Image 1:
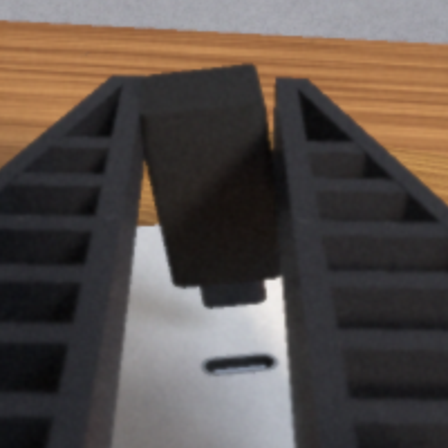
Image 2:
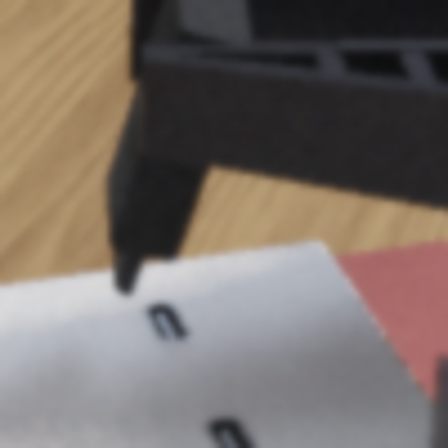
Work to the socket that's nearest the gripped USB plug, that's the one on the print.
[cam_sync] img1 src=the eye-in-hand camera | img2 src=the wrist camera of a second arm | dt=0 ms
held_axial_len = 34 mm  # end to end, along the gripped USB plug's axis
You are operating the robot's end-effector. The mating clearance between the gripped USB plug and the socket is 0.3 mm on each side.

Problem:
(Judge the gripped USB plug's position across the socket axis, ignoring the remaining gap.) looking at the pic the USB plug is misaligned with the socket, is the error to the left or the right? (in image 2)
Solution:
to the left
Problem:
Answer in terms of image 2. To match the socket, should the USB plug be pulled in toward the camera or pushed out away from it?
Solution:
Pushed out
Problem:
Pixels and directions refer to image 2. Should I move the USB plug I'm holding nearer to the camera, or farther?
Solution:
I should move it farther.
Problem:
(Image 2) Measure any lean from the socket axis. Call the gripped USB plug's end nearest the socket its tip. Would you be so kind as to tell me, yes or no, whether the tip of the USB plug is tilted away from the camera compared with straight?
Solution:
Yes
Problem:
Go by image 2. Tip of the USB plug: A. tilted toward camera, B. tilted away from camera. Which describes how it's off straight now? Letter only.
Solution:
B
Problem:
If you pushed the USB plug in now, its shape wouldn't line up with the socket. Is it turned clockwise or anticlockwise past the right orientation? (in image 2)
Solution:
It's turned clockwise past it.
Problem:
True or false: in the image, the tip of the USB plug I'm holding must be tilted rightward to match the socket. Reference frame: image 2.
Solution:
True
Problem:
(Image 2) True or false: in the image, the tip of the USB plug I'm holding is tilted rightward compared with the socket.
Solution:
False
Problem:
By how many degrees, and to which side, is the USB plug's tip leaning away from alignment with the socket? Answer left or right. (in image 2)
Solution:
18 degrees, left
